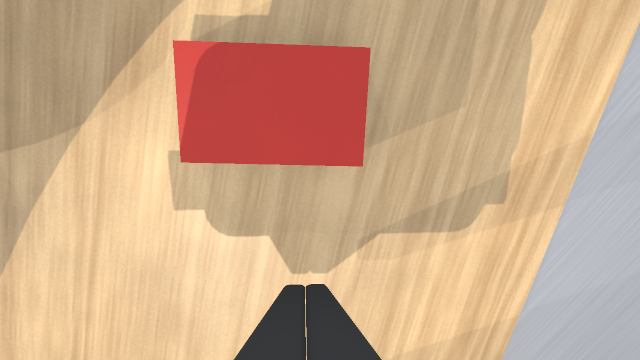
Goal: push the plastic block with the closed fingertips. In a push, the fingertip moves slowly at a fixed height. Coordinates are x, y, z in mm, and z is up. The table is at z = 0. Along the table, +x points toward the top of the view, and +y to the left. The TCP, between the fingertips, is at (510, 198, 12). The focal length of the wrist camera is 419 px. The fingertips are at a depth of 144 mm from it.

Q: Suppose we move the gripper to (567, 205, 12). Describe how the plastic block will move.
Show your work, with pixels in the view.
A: The push goes from (305, 293) to (278, 126).
In the view, it goes mostly up.
The center of mass is at (274, 103).
The push's line passes through the center of mass.
Pushing up, through the center of mass, slides it with almost no turn.
Answer: It slides along with almost no turn.

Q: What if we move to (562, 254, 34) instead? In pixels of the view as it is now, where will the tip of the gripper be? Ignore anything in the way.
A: (77, 162)

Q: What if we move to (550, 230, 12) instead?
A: (199, 181)
